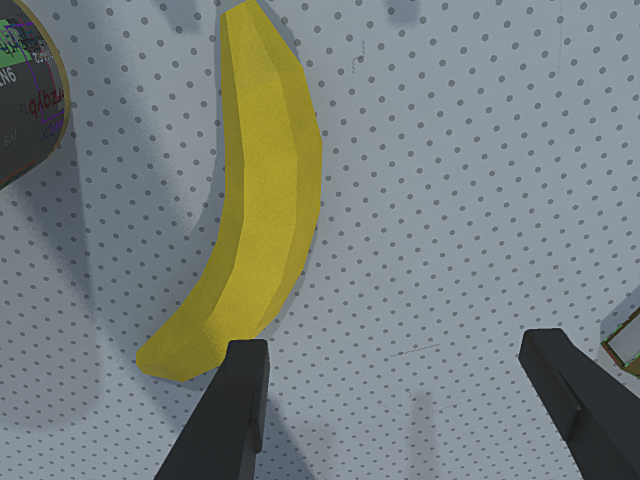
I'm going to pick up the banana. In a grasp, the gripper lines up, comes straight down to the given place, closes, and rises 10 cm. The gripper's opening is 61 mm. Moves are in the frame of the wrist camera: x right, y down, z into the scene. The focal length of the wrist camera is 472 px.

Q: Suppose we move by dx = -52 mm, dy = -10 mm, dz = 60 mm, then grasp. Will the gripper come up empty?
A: Yes.

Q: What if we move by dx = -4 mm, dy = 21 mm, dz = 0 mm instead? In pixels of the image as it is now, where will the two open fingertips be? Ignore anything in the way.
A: [253, 441] and [504, 431]

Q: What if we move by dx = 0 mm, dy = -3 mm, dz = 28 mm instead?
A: [279, 320] and [480, 313]

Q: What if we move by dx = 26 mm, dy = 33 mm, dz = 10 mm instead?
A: [372, 472] and [603, 463]

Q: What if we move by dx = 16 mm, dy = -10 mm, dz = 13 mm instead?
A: [333, 305] and [559, 297]

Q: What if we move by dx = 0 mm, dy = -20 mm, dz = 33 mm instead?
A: [280, 265] and [475, 258]

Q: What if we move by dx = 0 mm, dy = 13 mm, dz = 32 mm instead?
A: [280, 371] and [476, 363]

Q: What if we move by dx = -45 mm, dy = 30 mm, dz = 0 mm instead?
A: [82, 477] and [333, 467]
